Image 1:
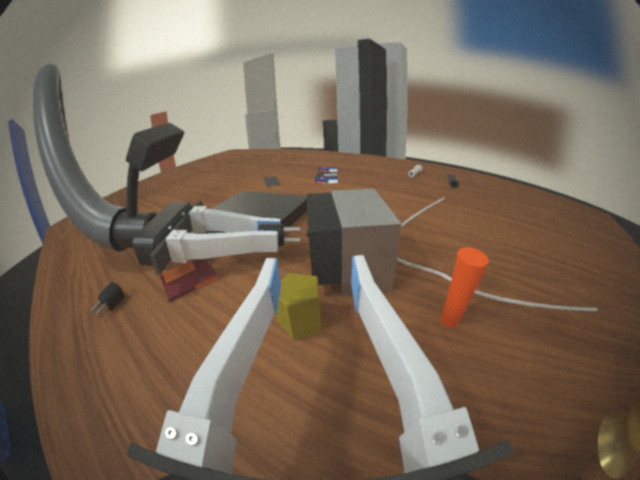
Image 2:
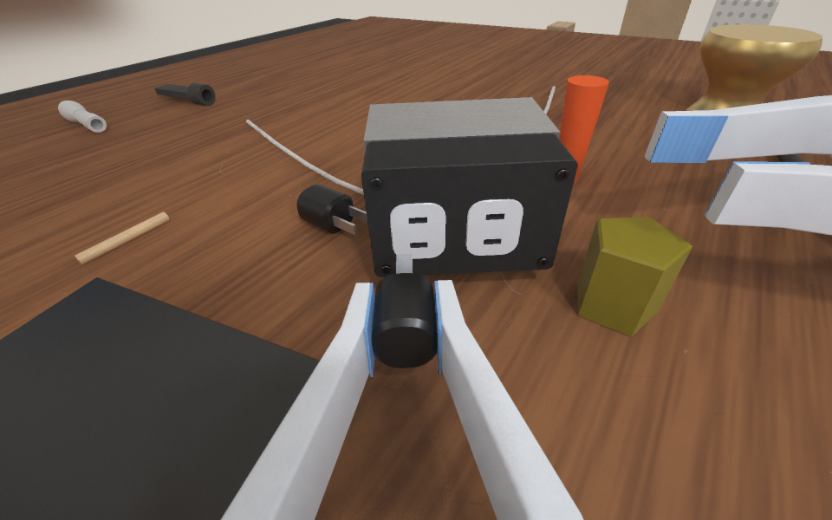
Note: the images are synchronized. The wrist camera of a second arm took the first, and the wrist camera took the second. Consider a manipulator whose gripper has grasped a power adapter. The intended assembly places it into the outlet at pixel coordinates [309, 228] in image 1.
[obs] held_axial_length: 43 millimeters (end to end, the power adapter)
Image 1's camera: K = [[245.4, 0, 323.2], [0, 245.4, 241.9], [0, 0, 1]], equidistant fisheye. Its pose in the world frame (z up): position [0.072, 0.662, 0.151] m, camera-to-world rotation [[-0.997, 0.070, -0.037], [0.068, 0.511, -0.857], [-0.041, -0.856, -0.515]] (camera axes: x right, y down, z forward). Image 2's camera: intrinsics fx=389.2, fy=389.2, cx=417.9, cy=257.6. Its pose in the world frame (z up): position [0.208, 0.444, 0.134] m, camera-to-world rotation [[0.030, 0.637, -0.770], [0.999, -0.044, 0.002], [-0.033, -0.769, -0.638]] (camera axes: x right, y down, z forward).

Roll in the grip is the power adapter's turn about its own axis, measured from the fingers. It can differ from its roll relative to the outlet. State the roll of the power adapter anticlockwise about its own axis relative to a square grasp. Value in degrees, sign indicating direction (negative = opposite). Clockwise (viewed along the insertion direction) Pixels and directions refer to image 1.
0
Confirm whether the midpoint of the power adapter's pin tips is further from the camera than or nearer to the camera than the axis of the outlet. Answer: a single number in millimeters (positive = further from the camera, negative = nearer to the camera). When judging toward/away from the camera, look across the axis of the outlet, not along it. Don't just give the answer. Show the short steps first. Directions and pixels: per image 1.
Image 1: leading end at [300, 234], outlet at [309, 228]
Image 2: leading end at [405, 267], outlet at [418, 233]
Let g be the gap along the axis, d the offset away from image 1's camera, and s the offset downward in image 1
s ≈ 5.9 mm
In image 1 it looks 9.8 mm out along the axis: 1.0 g - 0.01 d = 9.8
In image 2 it looks -6.3 mm across the axis (right is positive): -0.89 d + 0.46 s = -6.3
Solving: g = 9.9 mm, d = 10.1 mm
=> +10.1
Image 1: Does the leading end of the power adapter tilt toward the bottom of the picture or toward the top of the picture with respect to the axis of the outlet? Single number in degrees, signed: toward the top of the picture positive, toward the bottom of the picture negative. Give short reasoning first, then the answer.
Leading end at [300, 234]
20 mm back along its center line: [280, 234]
If it were straight, that would be at [281, 236]
The difference has a component of 1.2 px toward the top of the picture
At about 0.96 px/mm, that's 1.2 / 0.96 = 1.2 mm
Its back end leans asin(1.2 / 20) = 3° that way, so its leading end points toward the bottom of the picture
=> -3
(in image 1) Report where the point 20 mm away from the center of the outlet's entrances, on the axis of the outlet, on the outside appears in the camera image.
[289, 229]
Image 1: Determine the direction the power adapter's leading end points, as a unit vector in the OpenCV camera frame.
[1.00, -0.01, 0.07]
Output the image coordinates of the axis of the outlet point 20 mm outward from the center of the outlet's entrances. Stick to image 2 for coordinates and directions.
[420, 264]
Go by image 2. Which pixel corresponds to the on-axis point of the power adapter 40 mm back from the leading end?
[404, 340]
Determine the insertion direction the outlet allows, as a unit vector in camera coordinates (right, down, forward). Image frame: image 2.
[-0.03, -0.64, 0.77]
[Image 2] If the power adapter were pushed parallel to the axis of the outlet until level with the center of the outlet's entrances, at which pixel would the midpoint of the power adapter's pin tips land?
[404, 252]
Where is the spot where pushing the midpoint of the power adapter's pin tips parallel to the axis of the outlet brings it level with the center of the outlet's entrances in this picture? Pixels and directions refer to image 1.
[309, 234]
